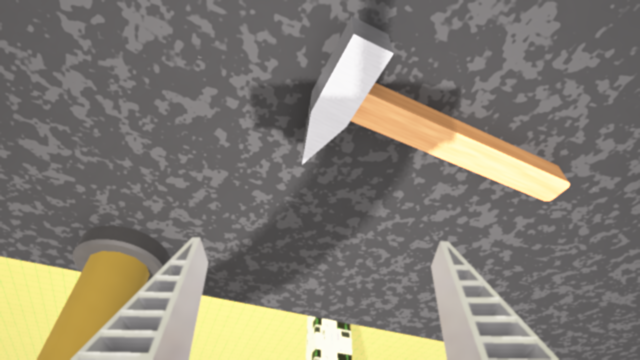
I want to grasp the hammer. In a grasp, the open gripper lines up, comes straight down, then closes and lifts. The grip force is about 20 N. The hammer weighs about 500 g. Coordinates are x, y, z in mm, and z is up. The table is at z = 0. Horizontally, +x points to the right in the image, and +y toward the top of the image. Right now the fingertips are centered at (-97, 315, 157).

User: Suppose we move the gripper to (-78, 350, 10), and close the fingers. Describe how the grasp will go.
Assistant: A finger catches its edge, and pushes it aside.
